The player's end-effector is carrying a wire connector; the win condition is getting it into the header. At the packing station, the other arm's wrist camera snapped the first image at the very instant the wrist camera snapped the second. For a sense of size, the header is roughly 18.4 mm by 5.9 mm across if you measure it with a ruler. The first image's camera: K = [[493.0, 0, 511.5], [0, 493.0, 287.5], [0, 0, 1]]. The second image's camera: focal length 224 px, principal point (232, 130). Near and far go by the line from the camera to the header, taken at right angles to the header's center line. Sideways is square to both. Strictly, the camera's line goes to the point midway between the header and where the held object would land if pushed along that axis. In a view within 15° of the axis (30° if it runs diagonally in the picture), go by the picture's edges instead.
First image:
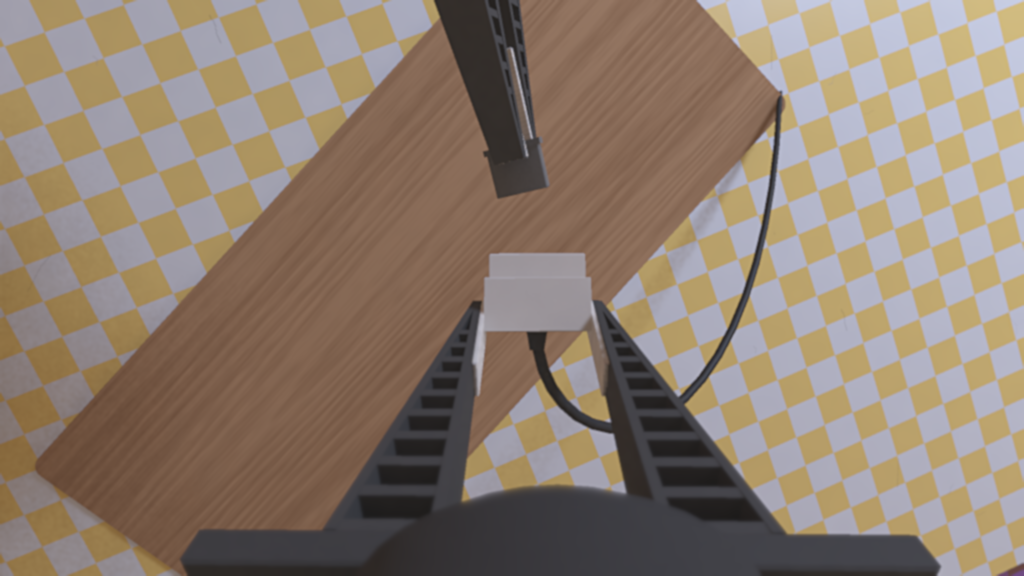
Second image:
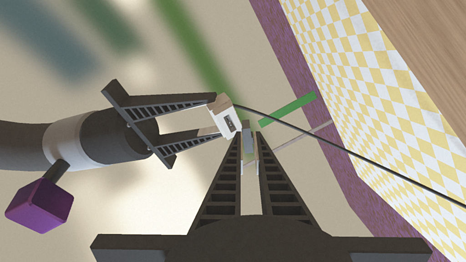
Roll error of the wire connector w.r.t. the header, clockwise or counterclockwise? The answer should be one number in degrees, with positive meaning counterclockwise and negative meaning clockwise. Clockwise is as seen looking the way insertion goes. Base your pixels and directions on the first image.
-14
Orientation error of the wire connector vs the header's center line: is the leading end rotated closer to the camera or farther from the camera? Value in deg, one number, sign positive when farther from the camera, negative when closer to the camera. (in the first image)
+20
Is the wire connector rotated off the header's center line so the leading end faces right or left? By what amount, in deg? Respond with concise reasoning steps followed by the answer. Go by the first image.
Leading end at (523, 192)
10 mm back along its center line: (516, 163)
If it were straight, that would be at (523, 164)
The difference has a component of 6.6 px left
At about 2.93 px/mm, that's 6.6 / 2.93 = 2.3 mm
Its back end leans asin(2.3 / 10) = 13° that way, so its leading end points right
Answer: 13° right
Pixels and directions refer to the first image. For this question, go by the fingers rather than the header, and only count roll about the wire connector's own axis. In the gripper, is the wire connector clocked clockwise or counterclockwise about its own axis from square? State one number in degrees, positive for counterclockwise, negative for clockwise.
+7
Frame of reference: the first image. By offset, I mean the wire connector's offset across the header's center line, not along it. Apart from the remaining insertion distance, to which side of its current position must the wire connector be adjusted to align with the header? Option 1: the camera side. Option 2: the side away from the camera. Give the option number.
1
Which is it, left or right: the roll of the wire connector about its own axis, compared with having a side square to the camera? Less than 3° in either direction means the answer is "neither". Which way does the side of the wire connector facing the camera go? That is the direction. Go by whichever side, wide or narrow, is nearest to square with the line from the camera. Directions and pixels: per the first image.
Left
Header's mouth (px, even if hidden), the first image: (536, 257)
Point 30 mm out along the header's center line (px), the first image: (536, 167)
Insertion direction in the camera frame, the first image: [0.00, 1.00, -0.09]
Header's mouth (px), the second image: (230, 123)
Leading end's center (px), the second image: (247, 130)
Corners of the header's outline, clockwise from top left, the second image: (223, 117), (229, 113), (236, 129), (231, 133)
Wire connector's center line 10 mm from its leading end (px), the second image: (247, 136)
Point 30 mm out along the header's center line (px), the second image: (244, 143)
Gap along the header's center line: 23.5 mm
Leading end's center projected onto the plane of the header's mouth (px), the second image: (235, 116)
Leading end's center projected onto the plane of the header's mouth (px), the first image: (523, 260)
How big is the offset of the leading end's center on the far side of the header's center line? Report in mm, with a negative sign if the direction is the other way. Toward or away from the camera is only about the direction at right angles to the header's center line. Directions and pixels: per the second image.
-2.9
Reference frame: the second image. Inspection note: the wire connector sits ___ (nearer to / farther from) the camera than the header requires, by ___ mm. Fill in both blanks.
Nearer to, 2.9 mm
